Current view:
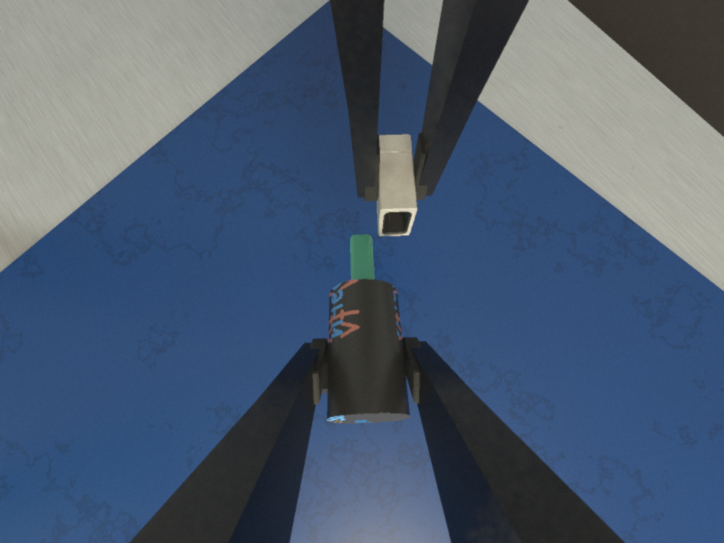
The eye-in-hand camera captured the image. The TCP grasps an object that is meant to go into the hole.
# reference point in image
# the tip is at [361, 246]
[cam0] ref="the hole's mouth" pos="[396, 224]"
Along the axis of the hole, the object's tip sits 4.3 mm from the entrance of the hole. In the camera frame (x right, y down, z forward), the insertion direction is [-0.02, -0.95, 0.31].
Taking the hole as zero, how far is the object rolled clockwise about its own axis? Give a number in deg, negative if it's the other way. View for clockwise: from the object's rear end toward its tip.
0

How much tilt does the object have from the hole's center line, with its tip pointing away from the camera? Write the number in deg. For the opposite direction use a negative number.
12

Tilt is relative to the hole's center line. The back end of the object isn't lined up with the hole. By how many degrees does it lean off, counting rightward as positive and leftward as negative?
+2°

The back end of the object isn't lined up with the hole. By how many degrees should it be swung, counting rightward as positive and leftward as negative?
-2°

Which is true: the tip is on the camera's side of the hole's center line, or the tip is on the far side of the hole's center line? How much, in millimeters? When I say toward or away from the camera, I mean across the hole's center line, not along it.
far side, 11.3 mm

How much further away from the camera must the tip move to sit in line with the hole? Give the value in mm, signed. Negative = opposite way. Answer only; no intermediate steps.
-11.3

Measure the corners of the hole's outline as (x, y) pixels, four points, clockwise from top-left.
[385, 212], [411, 212], [405, 233], [383, 234]

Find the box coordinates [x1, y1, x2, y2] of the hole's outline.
[383, 212, 411, 234]

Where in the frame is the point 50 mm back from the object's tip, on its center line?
[366, 365]

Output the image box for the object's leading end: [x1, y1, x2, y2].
[350, 234, 371, 258]

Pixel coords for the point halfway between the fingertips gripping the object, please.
[365, 350]

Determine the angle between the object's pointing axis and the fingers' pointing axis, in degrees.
50 deg

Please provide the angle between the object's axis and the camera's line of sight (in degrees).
55 deg

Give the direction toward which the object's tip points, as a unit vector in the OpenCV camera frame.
[-0.04, -0.86, 0.51]

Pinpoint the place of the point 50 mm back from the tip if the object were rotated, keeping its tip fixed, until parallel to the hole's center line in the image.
[364, 369]

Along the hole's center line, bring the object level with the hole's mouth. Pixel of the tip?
[361, 237]

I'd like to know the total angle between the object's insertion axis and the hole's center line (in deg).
12 deg
